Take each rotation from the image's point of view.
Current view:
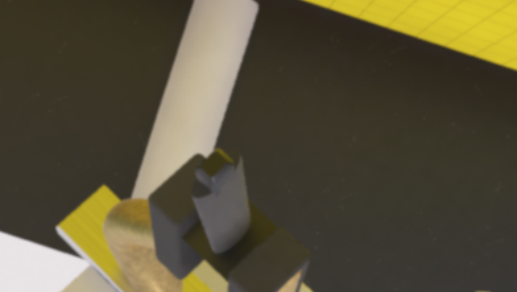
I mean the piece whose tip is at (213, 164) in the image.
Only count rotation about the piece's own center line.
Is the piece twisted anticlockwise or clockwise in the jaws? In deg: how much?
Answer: 0 deg
